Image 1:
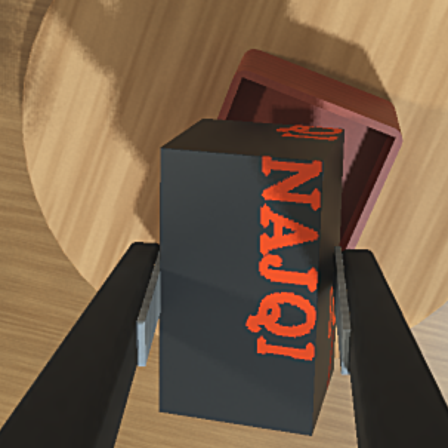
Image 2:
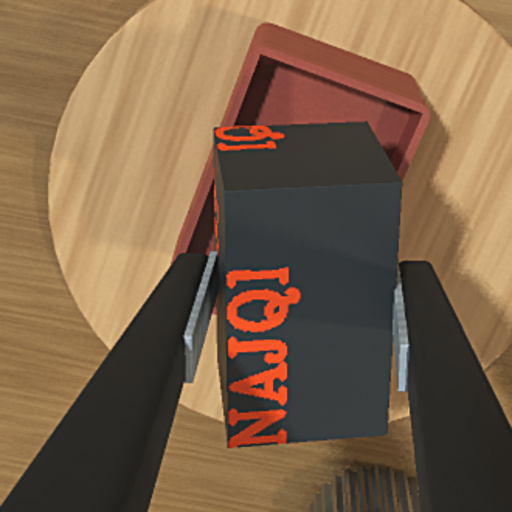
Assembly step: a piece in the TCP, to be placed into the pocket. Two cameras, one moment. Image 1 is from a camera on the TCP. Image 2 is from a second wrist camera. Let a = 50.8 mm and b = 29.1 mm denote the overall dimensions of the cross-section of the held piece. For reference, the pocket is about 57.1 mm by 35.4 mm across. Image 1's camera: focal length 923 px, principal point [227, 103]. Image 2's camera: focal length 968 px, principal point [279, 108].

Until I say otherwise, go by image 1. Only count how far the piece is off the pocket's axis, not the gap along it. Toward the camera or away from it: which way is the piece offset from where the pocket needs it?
Toward
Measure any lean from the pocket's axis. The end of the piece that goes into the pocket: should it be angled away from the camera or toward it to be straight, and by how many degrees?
Toward the camera, 3°
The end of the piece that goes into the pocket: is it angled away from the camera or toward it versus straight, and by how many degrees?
Away from the camera, 3°
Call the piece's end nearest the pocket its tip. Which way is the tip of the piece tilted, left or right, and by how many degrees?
Right, 9 degrees
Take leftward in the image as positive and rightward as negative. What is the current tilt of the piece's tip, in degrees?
-9°
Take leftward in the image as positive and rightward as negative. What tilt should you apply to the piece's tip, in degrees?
9°
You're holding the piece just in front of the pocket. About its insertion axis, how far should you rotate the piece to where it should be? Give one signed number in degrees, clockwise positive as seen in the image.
+20°
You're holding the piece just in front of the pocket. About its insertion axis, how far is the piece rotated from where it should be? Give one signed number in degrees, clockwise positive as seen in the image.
-20°
